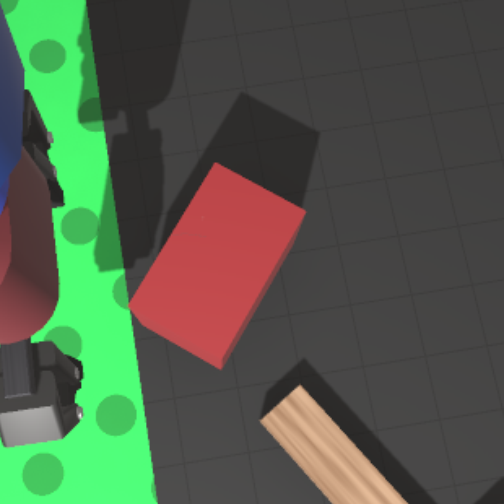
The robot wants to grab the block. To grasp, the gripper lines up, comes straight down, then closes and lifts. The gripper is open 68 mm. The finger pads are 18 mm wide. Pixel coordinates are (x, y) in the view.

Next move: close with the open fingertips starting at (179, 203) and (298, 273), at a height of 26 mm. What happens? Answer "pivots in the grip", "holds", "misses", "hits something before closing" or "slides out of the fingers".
holds
